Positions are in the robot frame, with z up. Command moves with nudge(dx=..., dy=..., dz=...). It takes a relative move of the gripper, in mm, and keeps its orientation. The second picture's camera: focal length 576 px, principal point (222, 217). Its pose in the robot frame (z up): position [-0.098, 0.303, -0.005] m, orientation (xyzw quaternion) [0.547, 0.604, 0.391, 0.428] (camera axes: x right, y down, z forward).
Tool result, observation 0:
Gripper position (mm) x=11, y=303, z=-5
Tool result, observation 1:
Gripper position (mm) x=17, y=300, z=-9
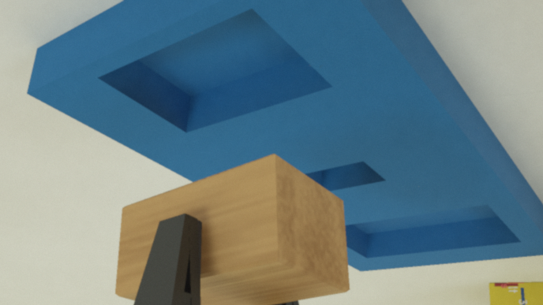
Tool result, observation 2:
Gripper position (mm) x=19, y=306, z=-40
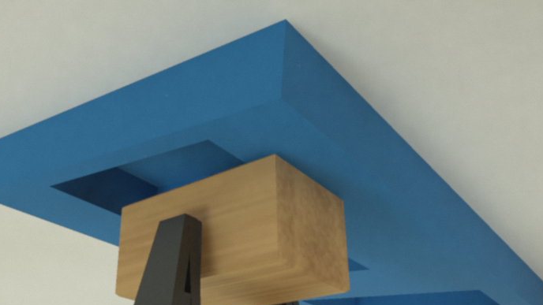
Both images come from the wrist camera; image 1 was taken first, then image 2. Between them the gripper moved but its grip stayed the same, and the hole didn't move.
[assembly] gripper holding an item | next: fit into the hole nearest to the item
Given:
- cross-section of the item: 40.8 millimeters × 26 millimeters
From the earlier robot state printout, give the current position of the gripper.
x=19, y=306, z=-40
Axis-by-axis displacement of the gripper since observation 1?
x=2, y=6, z=-31
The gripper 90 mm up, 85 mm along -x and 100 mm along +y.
nudge(dx=-85, dy=100, dz=90)
